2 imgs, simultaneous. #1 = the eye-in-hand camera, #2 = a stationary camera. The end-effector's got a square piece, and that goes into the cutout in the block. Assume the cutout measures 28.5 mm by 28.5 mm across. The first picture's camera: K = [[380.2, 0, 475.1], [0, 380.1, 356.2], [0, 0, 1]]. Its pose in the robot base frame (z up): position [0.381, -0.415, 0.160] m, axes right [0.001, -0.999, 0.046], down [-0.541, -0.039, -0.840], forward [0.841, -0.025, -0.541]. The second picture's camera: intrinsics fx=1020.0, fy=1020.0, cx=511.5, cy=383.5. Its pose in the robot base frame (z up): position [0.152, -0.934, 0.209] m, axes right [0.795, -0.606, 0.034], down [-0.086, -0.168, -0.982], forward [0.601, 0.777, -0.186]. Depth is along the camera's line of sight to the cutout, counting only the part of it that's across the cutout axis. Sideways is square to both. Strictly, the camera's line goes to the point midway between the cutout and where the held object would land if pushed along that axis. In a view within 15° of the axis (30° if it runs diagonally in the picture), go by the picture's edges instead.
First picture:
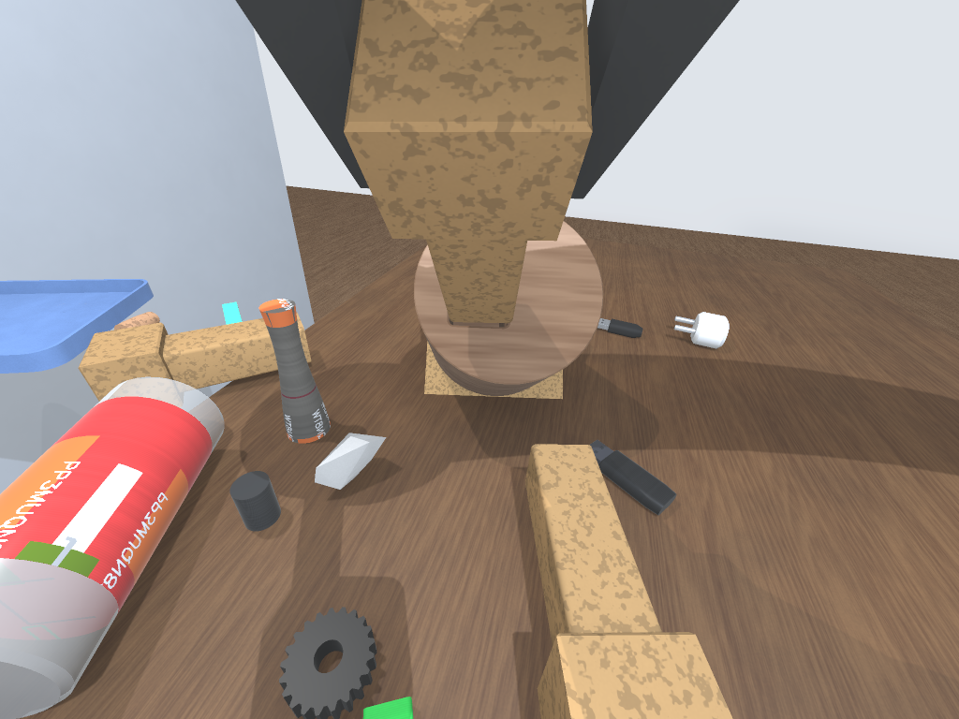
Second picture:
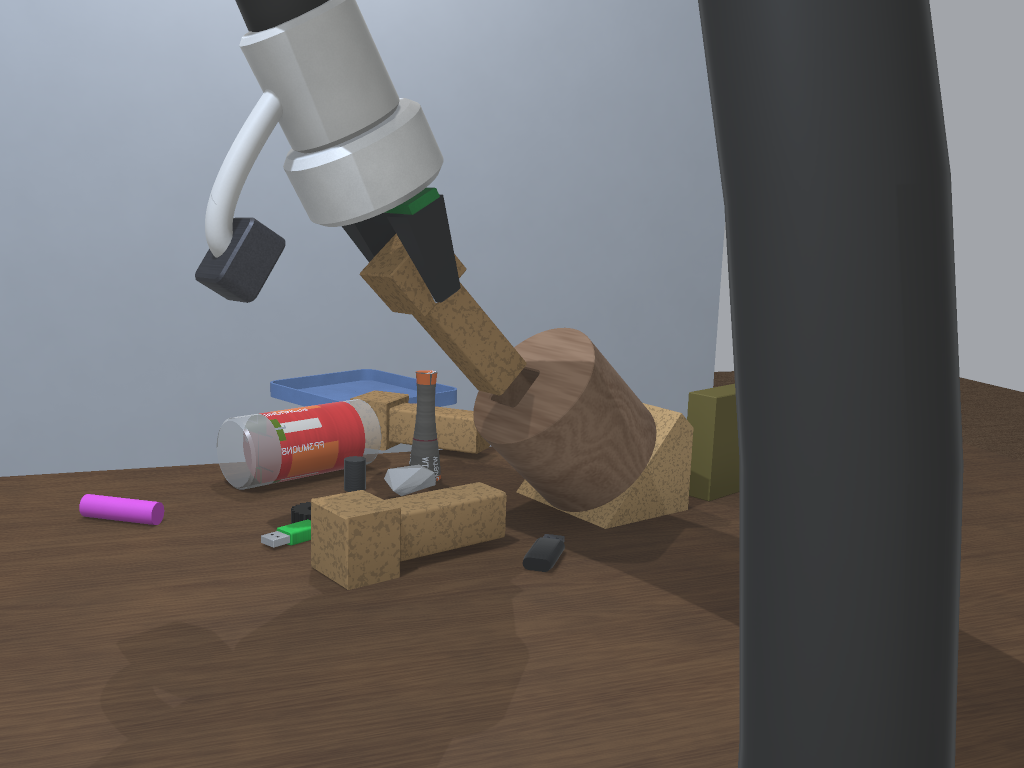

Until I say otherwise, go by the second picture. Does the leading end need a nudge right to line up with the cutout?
yes

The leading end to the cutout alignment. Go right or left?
right

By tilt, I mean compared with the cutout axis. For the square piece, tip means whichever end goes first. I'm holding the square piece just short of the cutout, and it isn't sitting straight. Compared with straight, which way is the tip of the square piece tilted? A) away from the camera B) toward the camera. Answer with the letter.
B

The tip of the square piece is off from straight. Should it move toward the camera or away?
away

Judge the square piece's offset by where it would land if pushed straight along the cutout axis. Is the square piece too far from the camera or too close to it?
Too close to the camera, by 1.2 mm.

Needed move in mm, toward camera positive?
-1.2 mm
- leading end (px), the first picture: [481, 292]
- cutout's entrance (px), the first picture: [479, 297]
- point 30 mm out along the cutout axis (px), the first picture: [482, 273]
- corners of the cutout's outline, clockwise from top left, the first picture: [451, 268], [509, 270], [508, 327], [448, 324]
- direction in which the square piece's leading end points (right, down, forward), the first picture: [0.03, 0.24, 0.97]
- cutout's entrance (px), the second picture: [514, 385]
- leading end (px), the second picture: [502, 376]
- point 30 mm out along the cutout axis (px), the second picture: [487, 356]
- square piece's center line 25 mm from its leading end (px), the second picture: [479, 350]
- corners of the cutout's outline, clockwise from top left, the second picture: [513, 365], [540, 371], [515, 406], [488, 398]
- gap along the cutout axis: 12.3 mm
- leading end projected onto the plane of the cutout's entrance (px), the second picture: [512, 388]
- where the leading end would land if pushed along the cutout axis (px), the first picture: [480, 301]

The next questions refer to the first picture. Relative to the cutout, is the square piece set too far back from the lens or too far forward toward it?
Too far forward toward the lens, 2.1 mm.

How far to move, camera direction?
2.1 mm away from the camera.

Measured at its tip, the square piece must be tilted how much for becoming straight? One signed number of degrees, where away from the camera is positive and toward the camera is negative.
+3°

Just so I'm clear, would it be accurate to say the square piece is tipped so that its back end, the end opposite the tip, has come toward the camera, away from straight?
No
